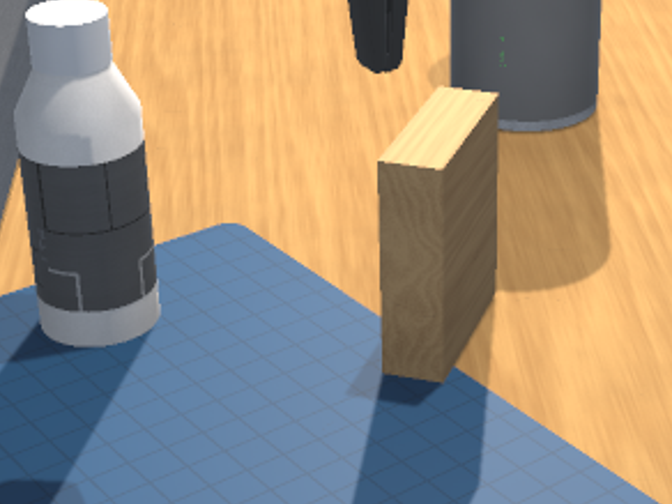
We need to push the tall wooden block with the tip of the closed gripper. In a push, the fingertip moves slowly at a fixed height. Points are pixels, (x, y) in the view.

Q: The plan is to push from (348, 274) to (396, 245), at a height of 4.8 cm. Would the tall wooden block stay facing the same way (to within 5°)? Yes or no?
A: Yes
